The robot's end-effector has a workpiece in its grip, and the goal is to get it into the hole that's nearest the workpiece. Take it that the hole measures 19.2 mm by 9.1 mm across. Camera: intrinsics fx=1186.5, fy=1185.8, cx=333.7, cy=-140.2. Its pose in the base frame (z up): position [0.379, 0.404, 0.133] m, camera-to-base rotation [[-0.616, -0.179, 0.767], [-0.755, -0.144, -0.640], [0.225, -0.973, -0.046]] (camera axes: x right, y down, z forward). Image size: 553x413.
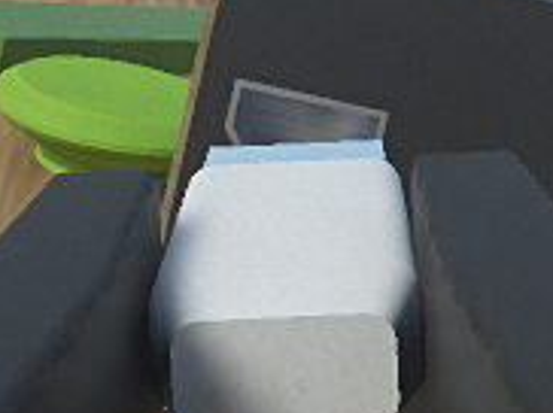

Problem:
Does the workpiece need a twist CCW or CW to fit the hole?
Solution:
It needs a 16° twist CW.

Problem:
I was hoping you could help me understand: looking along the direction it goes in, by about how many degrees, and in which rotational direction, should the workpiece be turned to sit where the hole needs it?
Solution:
16° clockwise

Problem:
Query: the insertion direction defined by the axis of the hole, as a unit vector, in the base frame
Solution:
[0.79, -0.62, 0.00]

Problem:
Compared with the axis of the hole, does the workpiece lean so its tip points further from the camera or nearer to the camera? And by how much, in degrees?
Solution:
0 deg

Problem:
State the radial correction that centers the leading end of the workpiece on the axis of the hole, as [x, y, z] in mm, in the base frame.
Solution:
[-0.6, -0.8, -2.9]

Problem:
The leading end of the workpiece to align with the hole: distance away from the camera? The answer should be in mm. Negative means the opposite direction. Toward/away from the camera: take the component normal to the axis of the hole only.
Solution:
3.0

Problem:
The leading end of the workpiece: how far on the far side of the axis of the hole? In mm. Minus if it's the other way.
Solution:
-3.0
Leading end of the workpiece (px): (297, 182)
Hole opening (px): (303, 134)
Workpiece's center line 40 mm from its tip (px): (286, 350)
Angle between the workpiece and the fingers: 0 deg
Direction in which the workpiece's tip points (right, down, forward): [-0.01, -0.05, 1.00]
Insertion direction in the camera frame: [-0.02, -0.05, 1.00]
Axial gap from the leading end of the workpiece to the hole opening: 29.3 mm
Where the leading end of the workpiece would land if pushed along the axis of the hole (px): (300, 113)
